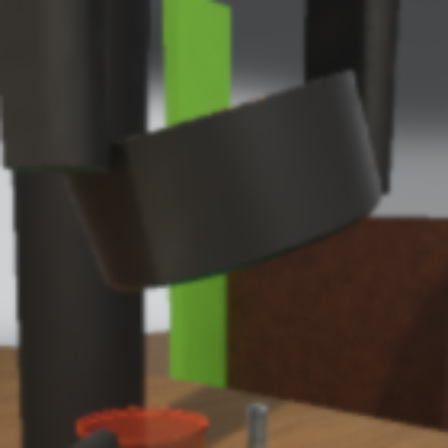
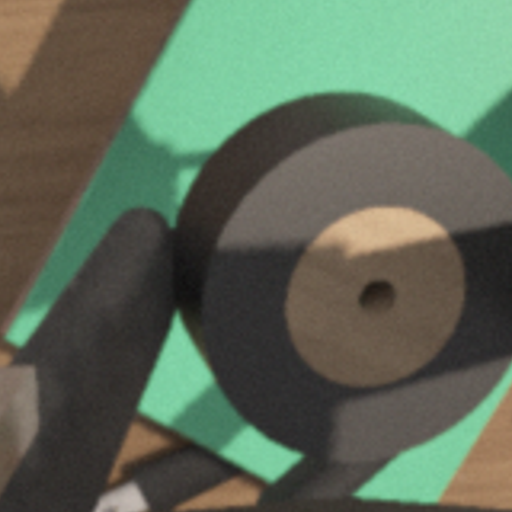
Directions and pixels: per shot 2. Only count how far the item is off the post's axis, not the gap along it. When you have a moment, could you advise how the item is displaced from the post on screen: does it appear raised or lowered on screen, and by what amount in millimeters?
Raised, 1.8 mm

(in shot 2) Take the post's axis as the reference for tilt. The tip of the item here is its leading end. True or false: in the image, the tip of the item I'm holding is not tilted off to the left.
False

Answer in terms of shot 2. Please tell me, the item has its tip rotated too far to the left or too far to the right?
Too far to the left.

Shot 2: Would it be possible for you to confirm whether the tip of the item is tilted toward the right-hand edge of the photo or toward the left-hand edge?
It is tilted toward the left-hand edge.

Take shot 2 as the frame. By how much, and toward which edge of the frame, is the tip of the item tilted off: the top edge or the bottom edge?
5.5° toward the top edge

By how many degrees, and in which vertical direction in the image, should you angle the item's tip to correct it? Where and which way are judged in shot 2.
5.5° down

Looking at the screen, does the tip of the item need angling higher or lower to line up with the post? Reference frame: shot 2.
Lower

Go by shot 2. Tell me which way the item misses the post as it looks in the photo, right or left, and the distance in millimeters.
Right, 3.9 millimeters
